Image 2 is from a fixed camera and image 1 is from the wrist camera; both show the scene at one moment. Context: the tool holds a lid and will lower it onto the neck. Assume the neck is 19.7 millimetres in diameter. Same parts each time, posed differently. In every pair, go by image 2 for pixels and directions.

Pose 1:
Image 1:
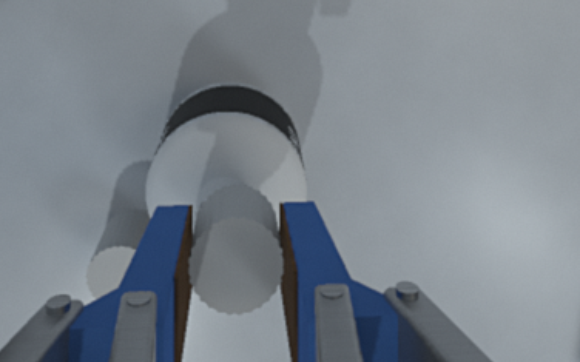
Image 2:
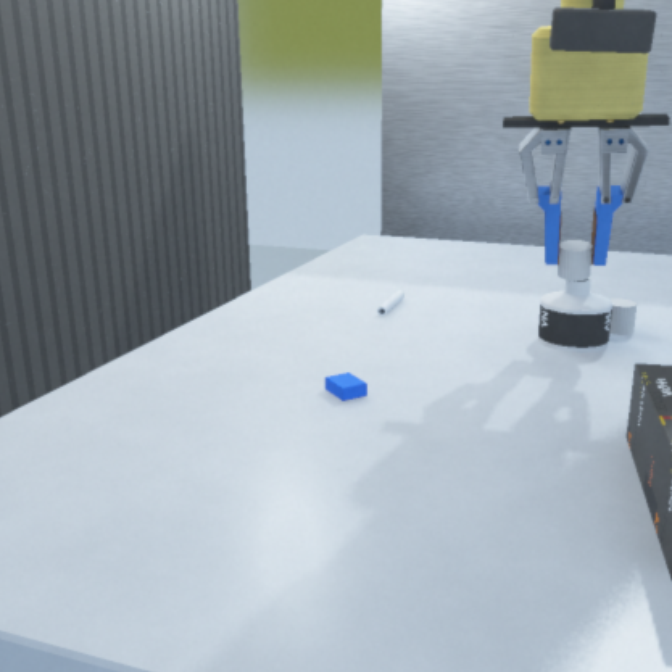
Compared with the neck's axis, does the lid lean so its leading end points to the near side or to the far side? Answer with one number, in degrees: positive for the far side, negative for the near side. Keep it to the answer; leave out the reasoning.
9.4
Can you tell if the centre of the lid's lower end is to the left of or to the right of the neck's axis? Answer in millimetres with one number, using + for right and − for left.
-3.9
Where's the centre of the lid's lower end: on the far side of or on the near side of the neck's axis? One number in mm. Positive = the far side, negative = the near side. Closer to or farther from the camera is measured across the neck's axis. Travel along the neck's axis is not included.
-1.7
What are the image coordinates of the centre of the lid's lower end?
[573, 274]
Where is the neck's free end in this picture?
[578, 278]

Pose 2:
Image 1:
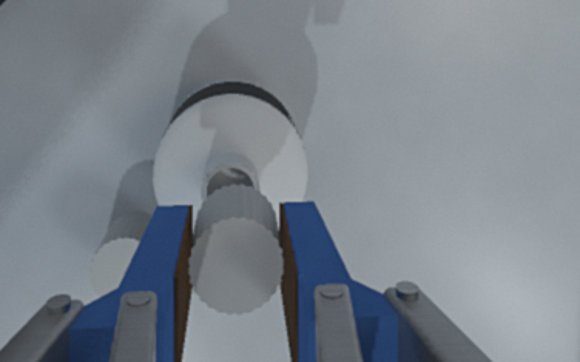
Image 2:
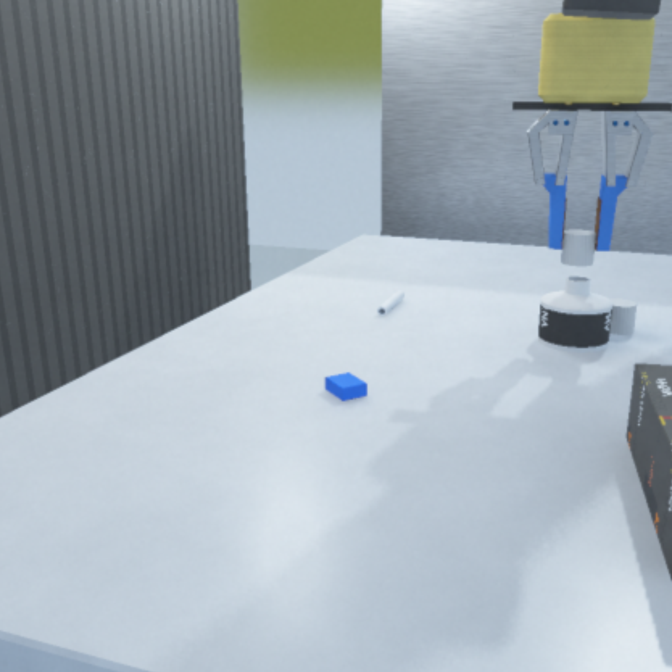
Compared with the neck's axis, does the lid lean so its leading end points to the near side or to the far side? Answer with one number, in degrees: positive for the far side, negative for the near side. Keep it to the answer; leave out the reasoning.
0.0
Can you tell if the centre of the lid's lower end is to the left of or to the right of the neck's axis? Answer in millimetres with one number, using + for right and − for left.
-2.3
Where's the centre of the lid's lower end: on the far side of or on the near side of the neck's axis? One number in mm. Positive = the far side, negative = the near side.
5.8
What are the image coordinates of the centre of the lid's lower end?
[576, 263]
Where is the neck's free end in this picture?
[578, 278]

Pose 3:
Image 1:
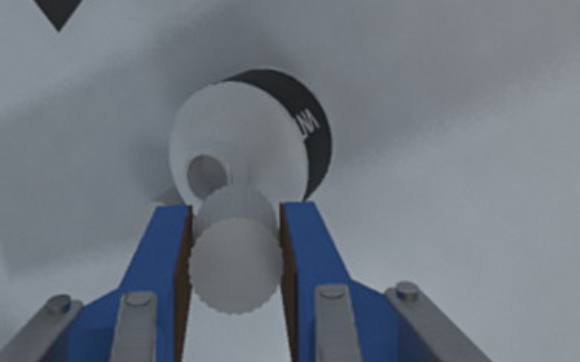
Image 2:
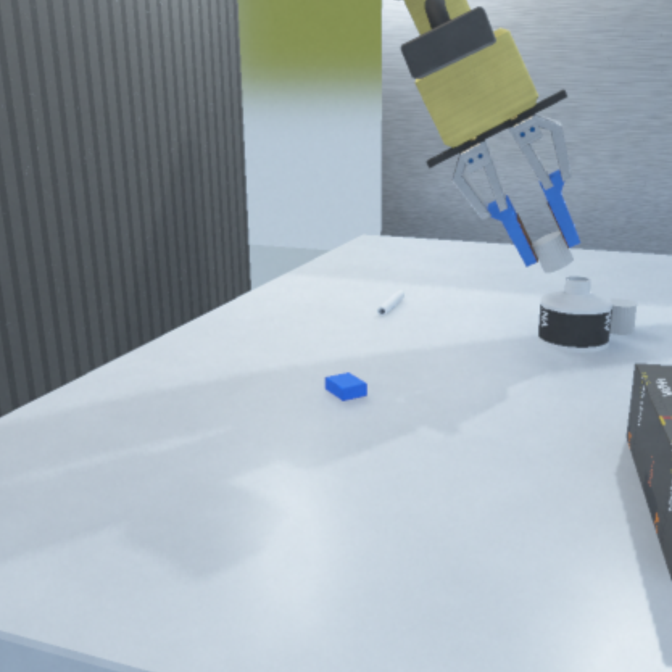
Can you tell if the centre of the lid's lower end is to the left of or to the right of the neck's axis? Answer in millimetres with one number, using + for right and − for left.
-16.0
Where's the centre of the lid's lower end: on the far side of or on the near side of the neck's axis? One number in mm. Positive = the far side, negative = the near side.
8.3
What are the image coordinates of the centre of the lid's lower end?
[559, 265]
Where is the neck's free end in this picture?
[578, 278]

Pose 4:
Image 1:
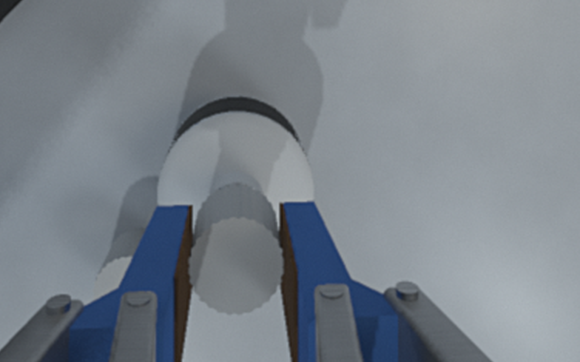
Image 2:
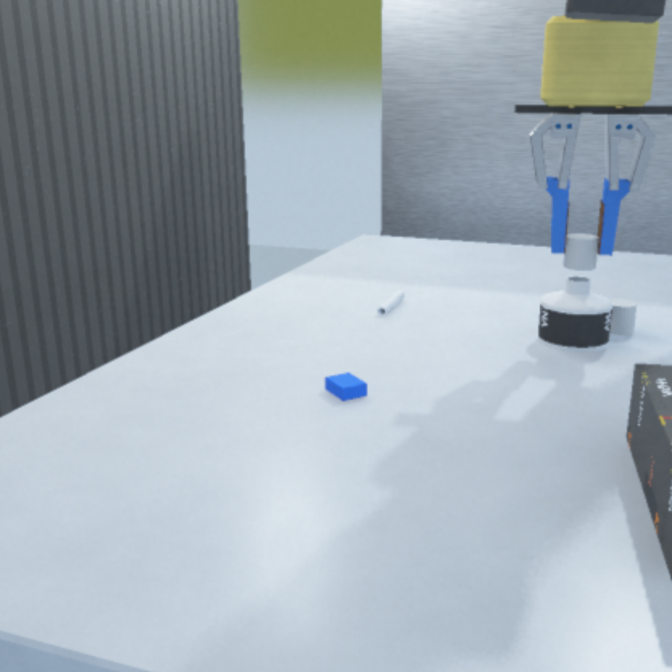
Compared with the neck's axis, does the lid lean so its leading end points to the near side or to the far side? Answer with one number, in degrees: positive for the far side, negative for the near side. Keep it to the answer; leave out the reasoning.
0.0
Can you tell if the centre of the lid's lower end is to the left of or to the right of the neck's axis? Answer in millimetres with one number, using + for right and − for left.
0.0
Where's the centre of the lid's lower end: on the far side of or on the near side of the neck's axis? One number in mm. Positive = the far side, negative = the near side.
0.0
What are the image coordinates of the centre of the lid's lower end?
[579, 267]
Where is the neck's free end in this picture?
[578, 278]
